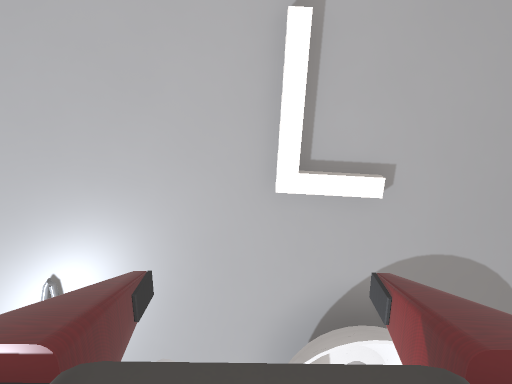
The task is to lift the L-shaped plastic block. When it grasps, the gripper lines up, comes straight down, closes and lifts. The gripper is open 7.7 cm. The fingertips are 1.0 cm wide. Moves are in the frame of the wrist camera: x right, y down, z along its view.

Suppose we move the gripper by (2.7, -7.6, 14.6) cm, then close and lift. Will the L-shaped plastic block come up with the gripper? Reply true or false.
true
